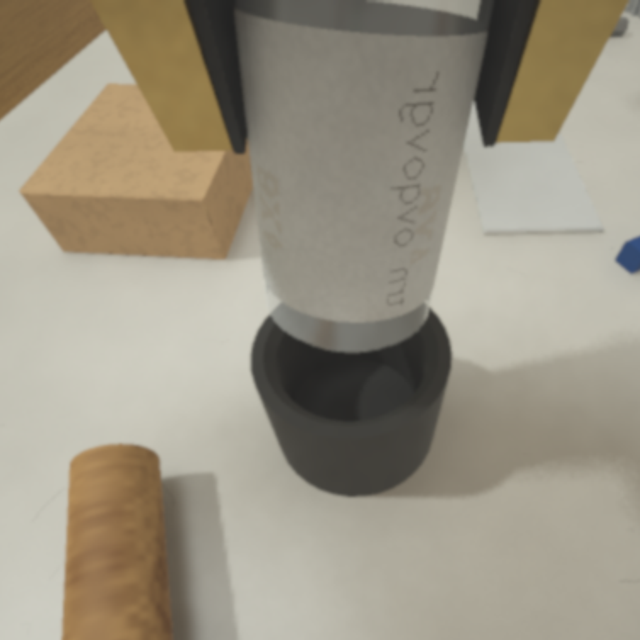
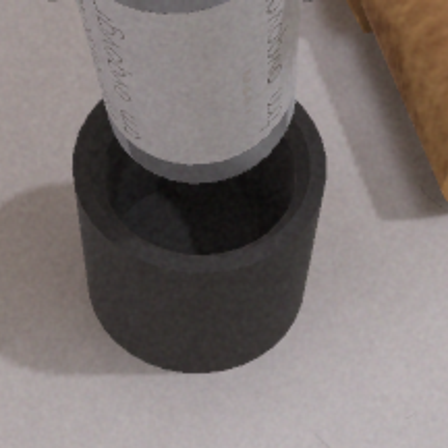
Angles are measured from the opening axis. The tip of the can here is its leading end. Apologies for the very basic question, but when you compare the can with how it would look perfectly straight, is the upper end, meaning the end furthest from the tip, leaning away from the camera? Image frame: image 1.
Yes

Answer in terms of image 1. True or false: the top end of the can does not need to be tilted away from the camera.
True

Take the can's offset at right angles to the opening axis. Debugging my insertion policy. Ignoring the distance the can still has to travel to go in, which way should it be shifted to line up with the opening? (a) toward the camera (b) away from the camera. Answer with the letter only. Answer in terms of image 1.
b

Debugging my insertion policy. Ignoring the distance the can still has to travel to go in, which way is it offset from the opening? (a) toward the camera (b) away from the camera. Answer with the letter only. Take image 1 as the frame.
a

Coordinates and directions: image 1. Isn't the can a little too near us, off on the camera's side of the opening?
Yes

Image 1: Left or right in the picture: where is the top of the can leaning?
Right
